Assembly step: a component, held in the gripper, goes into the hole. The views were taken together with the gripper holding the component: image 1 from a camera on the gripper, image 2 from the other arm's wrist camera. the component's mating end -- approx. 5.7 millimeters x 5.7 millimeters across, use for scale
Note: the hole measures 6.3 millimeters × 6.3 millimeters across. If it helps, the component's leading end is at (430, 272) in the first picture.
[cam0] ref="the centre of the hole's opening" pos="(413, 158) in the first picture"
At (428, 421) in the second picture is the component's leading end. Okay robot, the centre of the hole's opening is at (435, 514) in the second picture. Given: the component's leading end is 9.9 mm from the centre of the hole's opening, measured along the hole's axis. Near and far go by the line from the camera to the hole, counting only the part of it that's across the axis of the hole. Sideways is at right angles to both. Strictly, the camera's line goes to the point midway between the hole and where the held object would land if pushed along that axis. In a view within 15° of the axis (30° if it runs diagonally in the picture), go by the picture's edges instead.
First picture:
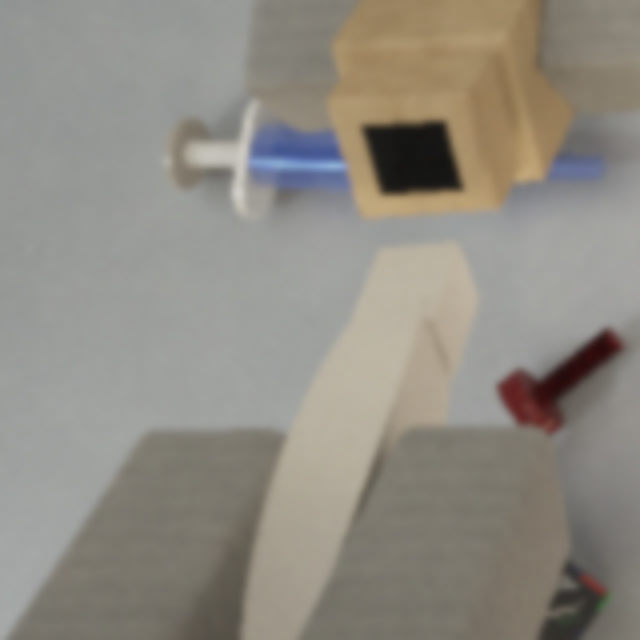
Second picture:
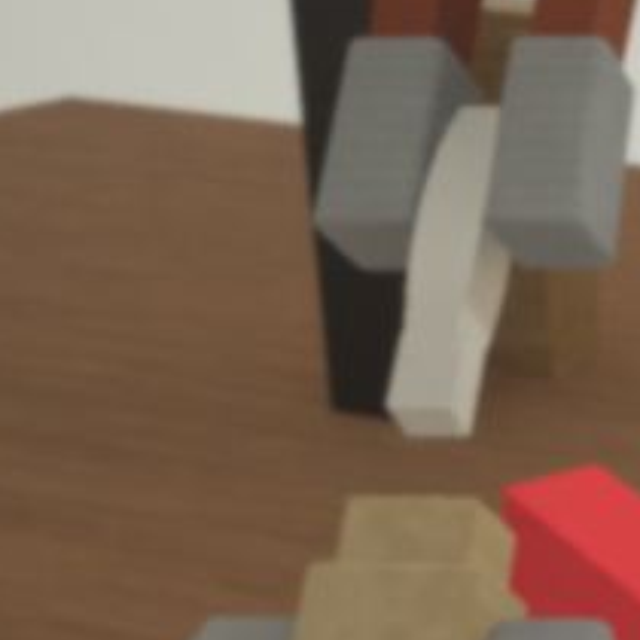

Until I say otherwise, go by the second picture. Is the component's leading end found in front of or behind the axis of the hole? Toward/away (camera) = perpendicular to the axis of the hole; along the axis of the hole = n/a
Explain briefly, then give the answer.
The second picture: tip at (428, 421), hole at (435, 514)
The first picture: tip at (430, 272), hole at (413, 158)
Let g be the gap along the axis, d the offset away from the second picture's camera, and s the offset to the right in the second picture
s ≈ -1.9 mm
In the second picture it looks 8.3 mm out along the axis: 0.96 g - 0.27 d = 8.3
In the first picture it looks 5.1 mm across the axis (right is positive): 0.85 d - 0.53 s = 5.1
Solving: g = 10.0 mm, d = 4.8 mm
Answer: Behind

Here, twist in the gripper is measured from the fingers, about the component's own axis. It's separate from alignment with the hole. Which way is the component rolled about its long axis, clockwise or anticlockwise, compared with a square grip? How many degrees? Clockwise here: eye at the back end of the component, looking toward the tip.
4° anticlockwise

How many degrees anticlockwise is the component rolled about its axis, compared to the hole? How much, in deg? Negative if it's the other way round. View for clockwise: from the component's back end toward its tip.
1

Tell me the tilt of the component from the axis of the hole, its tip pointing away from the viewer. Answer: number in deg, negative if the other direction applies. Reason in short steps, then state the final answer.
Tip at (428, 421)
30 mm back along its center line: (481, 160)
If it were straight, that would be at (478, 138)
The difference has a component of 18.5 px away from the viewer
At about 4.59 px/mm, that's 18.5 / 4.59 = 4.0 mm
Its back end leans asin(4.0 / 30) = 8° that way, so its tip points toward the viewer
Answer: -8

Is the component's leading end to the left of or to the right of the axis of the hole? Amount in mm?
1.9 mm left

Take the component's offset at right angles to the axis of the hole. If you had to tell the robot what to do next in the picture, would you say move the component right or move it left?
I'd say move it right.

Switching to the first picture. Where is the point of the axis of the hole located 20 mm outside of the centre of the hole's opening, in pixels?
(320, 318)

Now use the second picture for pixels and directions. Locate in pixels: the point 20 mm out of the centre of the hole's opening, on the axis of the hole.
(471, 306)

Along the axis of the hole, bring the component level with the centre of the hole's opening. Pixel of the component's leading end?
(409, 525)

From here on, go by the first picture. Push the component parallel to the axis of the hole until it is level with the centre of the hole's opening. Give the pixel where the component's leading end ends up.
(469, 196)

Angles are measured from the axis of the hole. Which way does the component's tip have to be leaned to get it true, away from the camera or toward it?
Away

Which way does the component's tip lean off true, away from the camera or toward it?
Toward

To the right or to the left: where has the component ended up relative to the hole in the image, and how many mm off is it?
To the right, 5.0 mm

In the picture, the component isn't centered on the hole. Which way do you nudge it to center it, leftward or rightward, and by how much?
Leftward, 5.0 mm
